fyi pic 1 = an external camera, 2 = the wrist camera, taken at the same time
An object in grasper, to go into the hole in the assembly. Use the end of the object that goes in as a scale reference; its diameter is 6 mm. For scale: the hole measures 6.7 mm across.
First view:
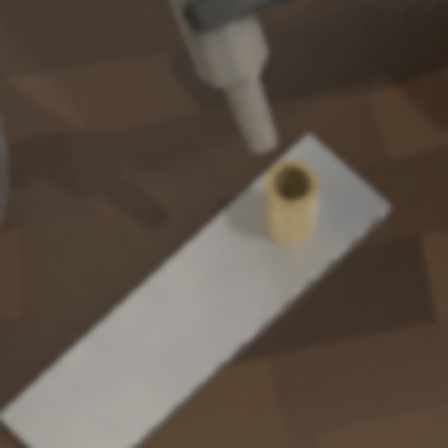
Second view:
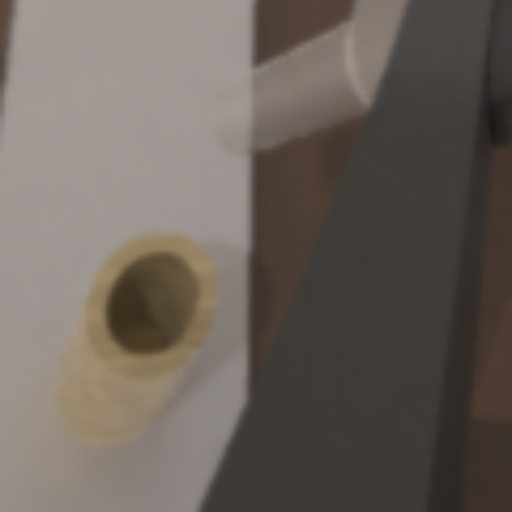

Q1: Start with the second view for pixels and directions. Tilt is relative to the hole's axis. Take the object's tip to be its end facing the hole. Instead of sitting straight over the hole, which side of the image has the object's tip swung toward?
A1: Left
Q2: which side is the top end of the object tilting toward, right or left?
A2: right
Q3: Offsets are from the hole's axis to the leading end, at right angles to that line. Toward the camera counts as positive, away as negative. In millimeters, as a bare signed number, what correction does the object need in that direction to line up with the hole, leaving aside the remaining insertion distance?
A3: 5.6
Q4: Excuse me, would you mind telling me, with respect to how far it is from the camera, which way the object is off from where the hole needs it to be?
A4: Too far from the camera
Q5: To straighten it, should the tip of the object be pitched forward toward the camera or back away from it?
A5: The tip should be pitched back away from the camera.
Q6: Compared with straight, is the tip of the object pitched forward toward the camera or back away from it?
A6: The tip is pitched forward toward the camera.
